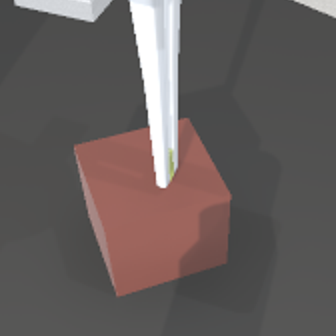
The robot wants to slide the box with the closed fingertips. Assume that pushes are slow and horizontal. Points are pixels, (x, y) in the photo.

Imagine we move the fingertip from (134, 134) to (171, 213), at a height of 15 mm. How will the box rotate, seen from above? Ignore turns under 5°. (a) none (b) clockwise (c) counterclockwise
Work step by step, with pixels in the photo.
In the photo, it goes mostly down.
The center of mass is at (152, 206). Projected to the push's height, it's at (154, 221).
The push's line passes right of the center of mass.
Pushing down, right of the center of mass, turns it clockwise.
Answer: b
